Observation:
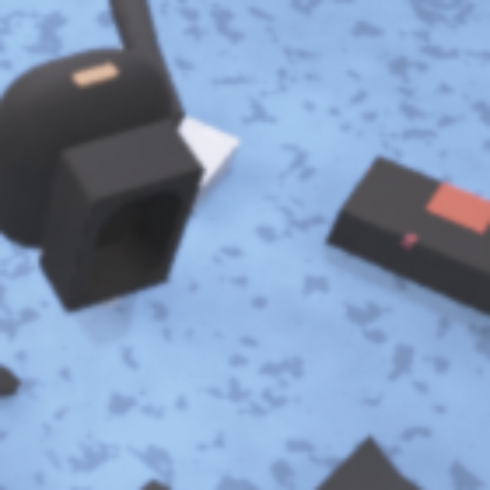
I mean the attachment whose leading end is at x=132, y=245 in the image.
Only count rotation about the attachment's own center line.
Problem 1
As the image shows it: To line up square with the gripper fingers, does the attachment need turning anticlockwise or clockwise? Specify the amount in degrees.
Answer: Anticlockwise, 6°
